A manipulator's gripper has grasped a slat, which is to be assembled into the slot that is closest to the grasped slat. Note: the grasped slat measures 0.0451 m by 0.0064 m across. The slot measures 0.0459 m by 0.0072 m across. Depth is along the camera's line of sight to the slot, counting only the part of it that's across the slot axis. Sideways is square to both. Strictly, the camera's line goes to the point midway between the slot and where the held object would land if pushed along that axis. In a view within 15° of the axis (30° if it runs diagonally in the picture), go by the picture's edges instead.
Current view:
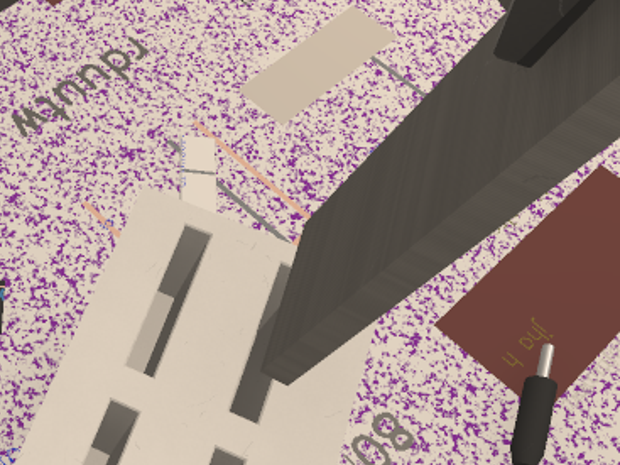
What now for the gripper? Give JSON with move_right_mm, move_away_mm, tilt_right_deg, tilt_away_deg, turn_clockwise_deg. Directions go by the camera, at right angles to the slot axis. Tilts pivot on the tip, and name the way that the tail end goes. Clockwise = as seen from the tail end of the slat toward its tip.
{"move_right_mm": 1.5, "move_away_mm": 3.0, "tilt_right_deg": -4, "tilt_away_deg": -8, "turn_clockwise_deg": 0}
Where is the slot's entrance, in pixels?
(270, 339)
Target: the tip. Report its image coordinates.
(296, 299)
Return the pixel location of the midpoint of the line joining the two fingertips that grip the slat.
(563, 68)
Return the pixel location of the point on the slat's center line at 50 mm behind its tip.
(451, 158)
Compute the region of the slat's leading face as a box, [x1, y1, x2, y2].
[259, 223, 329, 386]
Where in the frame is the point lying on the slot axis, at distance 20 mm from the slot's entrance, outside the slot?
(301, 304)
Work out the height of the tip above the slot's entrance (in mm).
24.5 mm
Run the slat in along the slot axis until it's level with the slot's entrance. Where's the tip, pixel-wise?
(258, 342)
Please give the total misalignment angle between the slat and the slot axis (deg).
9.3 degrees
